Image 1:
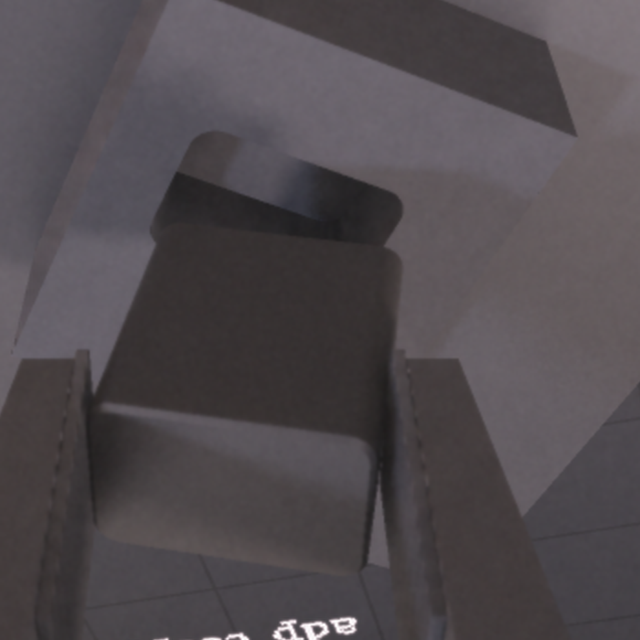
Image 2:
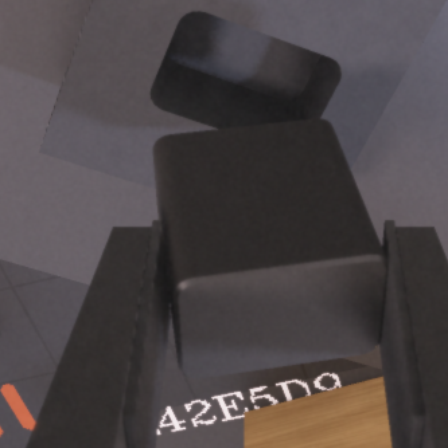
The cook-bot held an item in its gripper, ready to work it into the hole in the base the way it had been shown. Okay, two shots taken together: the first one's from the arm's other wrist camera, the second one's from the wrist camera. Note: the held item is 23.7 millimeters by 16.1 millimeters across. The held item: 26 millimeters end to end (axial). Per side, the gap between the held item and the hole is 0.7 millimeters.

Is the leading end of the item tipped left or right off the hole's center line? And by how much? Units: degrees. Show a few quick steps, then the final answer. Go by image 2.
Leading end at (244, 172)
20 mm back along its center line: (272, 280)
If it were straight, that would be at (243, 274)
The difference has a component of 28.9 px right
At about 8.64 px/mm, that's 28.9 / 8.64 = 3.3 mm
Its back end leans asin(3.3 / 20) = 9° that way, so its leading end points left
So: 9° left

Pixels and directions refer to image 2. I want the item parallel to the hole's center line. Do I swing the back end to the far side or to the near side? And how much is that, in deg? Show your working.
If it were straight, the item would be seen about 36° from end-on
It's seen about 40° from end-on
Its back end leans 40 - 36 = 4° to the far side, so its leading end points to the near side
So: 4° to the near side

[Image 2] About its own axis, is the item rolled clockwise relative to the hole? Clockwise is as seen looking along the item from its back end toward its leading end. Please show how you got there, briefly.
Across its leading end, its midline runs from (158, 182) to (327, 163)
Matched to the hole, that would run from (163, 155) to (320, 189)
So it's rolled about 23° counterclockwise
So: No

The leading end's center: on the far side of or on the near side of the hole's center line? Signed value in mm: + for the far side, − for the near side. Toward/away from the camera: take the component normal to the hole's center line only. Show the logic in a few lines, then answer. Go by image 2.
Image 2: leading end at (244, 172), hole at (245, 84)
Image 1: leading end at (278, 298), hole at (275, 220)
Let g be the gap along the axis, d the offset away from image 2's camera, and s the offset to the right in image 2
s ≈ -0.1 mm
In image 2 it looks 11.8 mm out along the axis: 0.51 g + 0.86 d = 11.8
In image 1 it looks 7.6 mm out along the axis: 0.62 g - 0.78 d - 0.03 s = 7.6
Solving: g = 16.9 mm, d = 3.7 mm
So: 3.7

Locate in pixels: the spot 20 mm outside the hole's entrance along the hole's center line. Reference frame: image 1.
(276, 347)

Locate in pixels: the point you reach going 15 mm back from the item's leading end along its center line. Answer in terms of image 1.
(251, 401)

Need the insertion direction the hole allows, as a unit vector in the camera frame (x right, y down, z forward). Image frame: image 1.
[0.02, -0.60, 0.80]

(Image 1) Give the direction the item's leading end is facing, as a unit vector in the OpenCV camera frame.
[0.19, -0.54, 0.82]

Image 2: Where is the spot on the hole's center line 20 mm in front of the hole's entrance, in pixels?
(245, 163)

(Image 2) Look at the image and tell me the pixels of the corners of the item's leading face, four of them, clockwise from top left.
(155, 136), (329, 117), (325, 205), (162, 225)

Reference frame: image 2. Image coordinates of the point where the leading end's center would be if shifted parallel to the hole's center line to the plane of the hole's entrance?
(244, 106)

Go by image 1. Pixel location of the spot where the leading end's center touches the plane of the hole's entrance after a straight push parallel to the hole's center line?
(277, 194)

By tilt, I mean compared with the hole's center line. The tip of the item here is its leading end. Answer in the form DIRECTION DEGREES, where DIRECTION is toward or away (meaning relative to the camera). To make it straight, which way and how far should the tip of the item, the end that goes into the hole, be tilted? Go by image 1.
toward 4

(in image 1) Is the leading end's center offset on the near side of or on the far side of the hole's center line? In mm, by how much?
3.7 mm to the near side

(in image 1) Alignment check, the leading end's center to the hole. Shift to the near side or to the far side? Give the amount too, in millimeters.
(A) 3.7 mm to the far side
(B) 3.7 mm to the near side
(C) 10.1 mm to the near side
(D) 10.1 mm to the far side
A
